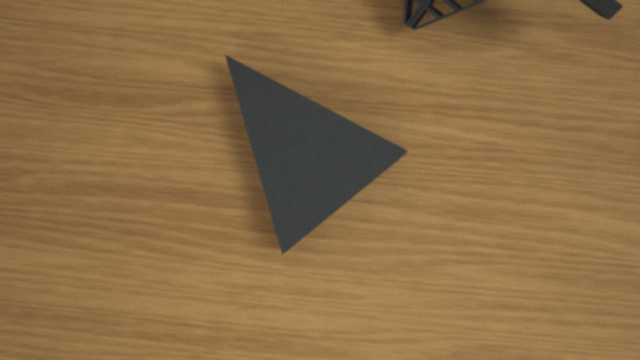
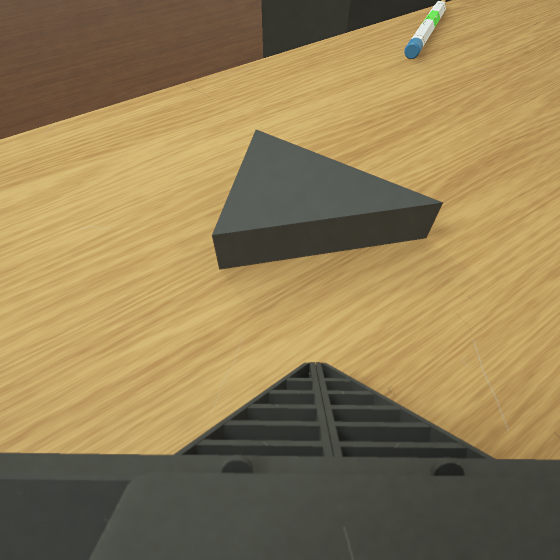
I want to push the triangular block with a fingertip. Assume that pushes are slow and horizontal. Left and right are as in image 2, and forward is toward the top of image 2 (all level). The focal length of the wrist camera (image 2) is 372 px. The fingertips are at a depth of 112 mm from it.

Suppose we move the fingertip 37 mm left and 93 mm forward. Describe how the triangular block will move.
It slides, and turns clockwise by about 50° (seen from above).

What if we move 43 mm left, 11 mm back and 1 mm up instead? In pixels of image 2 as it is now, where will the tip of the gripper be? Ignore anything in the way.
(165, 413)
